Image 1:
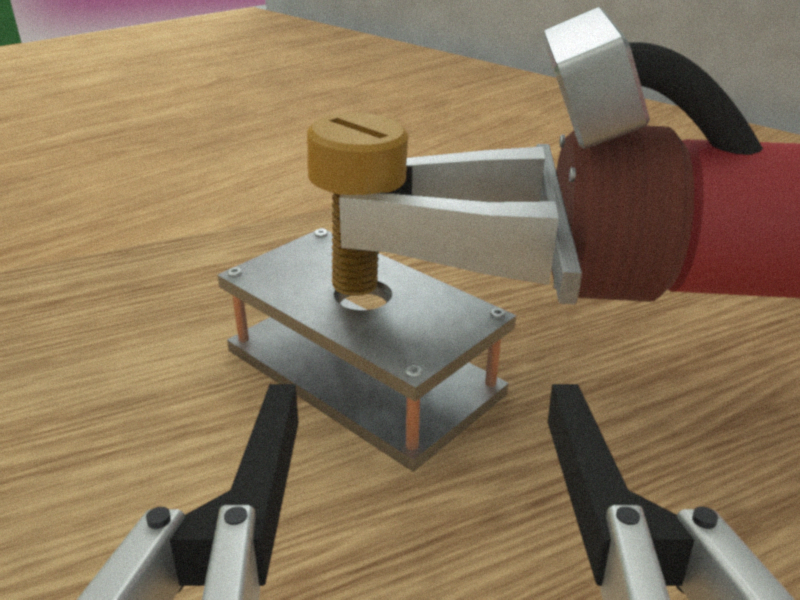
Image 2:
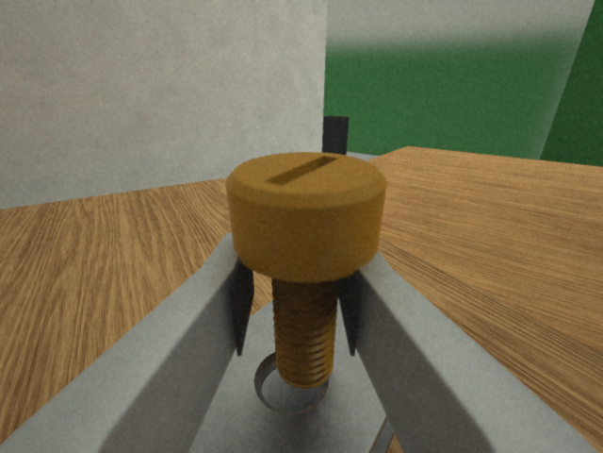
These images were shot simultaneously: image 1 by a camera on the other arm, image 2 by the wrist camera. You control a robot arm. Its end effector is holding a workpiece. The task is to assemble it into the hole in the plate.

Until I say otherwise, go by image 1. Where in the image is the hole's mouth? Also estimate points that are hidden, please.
(363, 293)
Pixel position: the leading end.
(354, 284)
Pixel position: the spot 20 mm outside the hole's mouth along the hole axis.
(362, 252)
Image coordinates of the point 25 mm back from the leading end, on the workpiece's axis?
(355, 232)
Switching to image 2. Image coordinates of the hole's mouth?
(291, 377)
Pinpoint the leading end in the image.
(304, 363)
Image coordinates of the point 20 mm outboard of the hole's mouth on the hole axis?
(290, 332)
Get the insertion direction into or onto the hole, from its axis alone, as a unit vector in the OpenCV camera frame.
[0.00, 0.91, 0.42]
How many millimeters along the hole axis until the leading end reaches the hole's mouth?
1.6 mm
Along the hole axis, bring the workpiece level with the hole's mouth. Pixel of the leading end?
(304, 367)
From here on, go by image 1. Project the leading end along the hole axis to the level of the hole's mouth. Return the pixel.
(354, 287)
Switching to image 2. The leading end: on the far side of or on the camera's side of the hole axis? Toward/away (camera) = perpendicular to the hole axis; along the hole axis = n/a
Far side
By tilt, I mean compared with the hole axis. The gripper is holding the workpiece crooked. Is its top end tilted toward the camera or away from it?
toward
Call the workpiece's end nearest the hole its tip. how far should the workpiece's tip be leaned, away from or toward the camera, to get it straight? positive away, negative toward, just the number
-3°
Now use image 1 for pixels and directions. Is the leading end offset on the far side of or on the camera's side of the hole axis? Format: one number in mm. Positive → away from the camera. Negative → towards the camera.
+5.1
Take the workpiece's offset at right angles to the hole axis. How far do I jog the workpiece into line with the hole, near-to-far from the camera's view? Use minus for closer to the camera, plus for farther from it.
-5.1 mm
